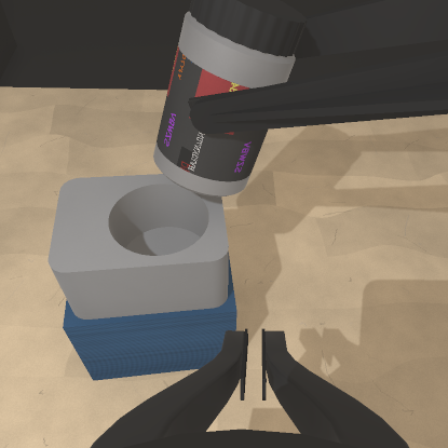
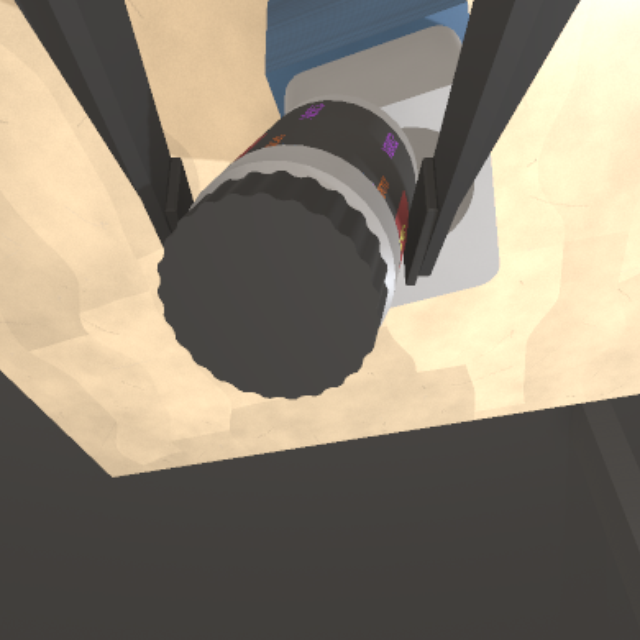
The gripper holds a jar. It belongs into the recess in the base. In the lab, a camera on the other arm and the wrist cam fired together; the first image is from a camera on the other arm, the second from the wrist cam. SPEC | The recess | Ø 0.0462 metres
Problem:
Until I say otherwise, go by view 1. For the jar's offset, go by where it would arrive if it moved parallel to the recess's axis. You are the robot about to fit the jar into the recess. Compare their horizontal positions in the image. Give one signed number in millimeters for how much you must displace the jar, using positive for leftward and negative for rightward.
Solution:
+21 mm
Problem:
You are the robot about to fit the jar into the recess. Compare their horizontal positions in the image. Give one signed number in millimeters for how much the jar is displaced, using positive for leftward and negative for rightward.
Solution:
-21 mm
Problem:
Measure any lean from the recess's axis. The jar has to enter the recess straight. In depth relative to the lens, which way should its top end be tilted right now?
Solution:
Toward the lens
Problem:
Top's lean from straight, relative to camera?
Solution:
9° away from the camera.
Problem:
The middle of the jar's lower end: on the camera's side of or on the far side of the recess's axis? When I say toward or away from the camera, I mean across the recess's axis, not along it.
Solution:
Far side
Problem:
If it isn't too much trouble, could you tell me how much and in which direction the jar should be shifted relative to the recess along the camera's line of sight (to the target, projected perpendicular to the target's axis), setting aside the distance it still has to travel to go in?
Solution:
15 mm toward the camera
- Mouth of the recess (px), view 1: (159, 217)
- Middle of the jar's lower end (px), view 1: (200, 170)
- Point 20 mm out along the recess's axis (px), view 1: (154, 184)
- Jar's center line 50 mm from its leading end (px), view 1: (233, 64)
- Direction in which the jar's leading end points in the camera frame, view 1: [-0.35, 0.72, 0.61]
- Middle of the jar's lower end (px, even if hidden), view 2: (338, 180)
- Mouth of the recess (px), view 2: (400, 197)
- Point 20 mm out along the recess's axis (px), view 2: (409, 237)
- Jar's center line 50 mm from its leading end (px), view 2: (297, 252)
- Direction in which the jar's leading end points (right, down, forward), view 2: [0.21, -0.60, 0.77]
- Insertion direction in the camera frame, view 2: [-0.03, -0.79, 0.61]
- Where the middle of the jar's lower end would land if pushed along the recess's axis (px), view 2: (335, 154)
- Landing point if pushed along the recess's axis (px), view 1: (201, 191)
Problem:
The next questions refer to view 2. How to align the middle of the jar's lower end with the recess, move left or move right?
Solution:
Right
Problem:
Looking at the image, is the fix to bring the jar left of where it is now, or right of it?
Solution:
The fix is to bring it right.
